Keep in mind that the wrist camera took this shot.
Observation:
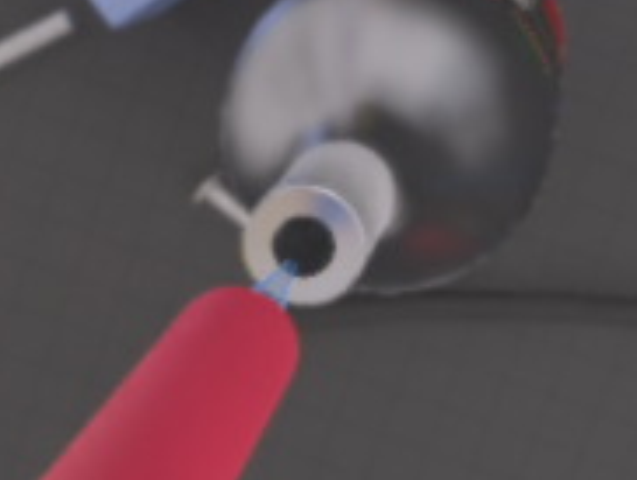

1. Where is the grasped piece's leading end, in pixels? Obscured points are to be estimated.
[290, 265]

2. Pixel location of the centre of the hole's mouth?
[303, 246]

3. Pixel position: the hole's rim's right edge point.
[335, 246]

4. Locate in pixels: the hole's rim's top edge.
[302, 215]

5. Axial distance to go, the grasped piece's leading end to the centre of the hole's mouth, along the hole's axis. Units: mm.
7 mm

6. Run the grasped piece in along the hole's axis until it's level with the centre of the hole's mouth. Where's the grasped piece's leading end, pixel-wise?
[304, 245]

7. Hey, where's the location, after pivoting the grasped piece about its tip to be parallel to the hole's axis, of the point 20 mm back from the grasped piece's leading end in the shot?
[234, 343]

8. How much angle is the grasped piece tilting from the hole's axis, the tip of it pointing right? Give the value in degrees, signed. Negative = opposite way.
-0.4

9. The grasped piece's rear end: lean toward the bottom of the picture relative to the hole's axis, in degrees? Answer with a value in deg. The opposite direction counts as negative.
0.4
